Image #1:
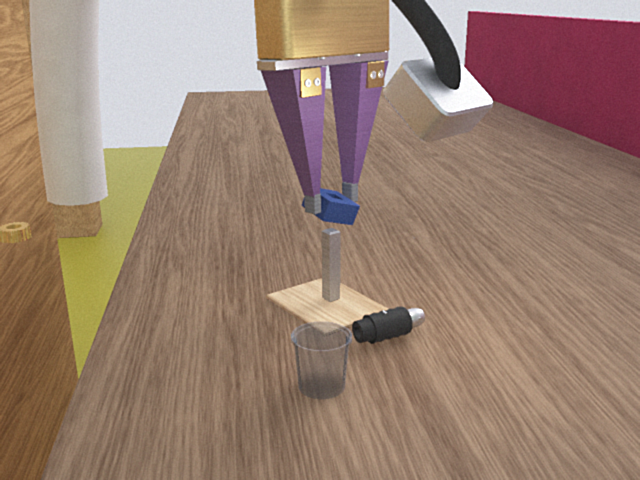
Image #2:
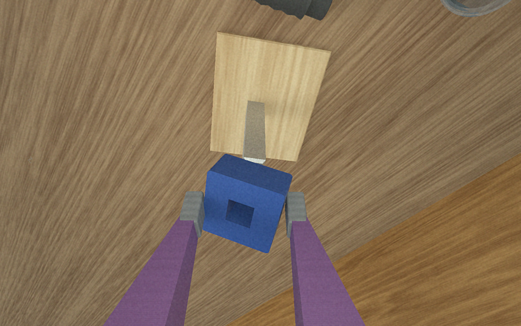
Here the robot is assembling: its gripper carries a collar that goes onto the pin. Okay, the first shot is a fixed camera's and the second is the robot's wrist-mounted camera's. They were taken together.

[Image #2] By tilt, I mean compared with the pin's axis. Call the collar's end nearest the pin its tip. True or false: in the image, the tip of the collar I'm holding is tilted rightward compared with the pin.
True
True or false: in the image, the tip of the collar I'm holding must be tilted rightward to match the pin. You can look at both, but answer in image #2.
False
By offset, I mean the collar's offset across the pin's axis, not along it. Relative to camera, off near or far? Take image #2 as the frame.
Far
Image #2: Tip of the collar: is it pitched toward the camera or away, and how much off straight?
Away, 11°
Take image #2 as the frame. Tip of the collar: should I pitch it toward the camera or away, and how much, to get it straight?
Toward, 11°
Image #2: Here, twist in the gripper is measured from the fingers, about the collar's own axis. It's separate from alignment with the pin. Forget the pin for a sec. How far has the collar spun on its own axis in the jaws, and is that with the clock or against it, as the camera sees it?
11 degrees with the clock
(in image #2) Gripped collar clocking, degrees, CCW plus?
-11°
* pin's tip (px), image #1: (331,230)
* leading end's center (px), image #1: (326,215)
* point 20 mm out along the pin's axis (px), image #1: (331,203)
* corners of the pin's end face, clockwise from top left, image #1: (324,229), (332,227), (338,230), (330,232)
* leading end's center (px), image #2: (251,192)
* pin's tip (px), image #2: (253,168)
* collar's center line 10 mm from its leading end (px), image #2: (243,206)
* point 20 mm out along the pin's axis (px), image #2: (252,203)
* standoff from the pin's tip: 10 mm
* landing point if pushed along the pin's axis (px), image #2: (252,176)
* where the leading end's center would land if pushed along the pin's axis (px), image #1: (326,228)
